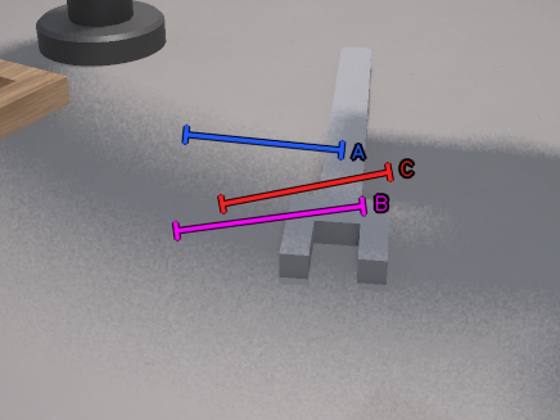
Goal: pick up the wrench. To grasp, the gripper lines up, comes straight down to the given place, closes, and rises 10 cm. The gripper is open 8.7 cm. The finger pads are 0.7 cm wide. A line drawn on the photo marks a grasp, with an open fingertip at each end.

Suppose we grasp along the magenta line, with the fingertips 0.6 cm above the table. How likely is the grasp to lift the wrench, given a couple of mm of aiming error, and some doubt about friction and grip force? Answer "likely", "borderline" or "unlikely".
unlikely
